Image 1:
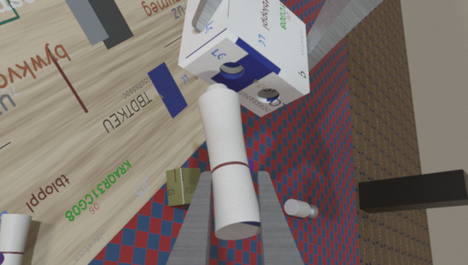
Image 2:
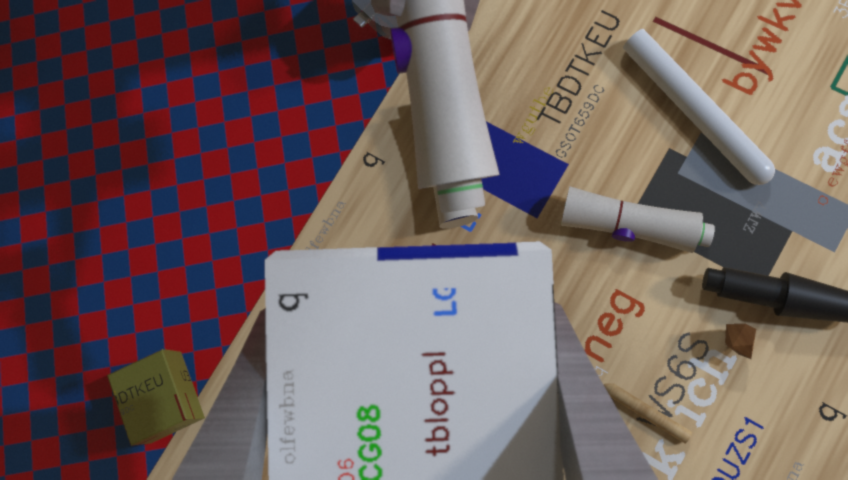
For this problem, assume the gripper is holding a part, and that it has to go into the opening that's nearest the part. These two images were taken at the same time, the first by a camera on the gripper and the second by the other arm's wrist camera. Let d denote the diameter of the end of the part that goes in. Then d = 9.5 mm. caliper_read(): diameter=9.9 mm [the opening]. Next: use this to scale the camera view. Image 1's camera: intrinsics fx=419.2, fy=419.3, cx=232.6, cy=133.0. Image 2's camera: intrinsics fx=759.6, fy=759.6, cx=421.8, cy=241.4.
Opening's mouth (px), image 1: (231, 70)
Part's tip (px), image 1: (216, 90)
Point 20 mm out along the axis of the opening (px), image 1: (229, 109)
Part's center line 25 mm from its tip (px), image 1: (225, 141)
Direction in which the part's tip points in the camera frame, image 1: [-0.15, -0.83, 0.53]
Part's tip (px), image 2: (463, 209)
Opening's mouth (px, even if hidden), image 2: (455, 250)
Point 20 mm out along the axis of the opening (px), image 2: (451, 153)
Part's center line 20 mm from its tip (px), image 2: (447, 115)
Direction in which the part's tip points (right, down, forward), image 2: [0.17, 0.98, 0.05]
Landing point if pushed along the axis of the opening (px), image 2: (465, 252)
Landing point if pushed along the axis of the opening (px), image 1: (218, 73)
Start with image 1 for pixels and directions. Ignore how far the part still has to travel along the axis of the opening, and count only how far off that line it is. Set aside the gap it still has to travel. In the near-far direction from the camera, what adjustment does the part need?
Move it nearer the camera.
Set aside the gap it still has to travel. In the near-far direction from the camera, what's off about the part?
It's too far from the camera.
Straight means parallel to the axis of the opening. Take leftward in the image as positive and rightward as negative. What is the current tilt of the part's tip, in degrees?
11°
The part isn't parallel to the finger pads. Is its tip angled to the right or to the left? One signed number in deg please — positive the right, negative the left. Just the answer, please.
-9
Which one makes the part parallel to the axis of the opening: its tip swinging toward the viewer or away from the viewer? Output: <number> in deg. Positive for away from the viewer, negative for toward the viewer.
-1
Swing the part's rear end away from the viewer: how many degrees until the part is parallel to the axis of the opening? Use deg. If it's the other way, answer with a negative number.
1
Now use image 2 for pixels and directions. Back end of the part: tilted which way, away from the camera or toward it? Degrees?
Toward the camera, 9°
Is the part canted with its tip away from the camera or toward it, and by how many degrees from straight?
Tip away from the camera, 9°
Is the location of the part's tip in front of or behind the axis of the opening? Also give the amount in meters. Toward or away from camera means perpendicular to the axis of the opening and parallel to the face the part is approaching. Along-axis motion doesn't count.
0.0058 m behind
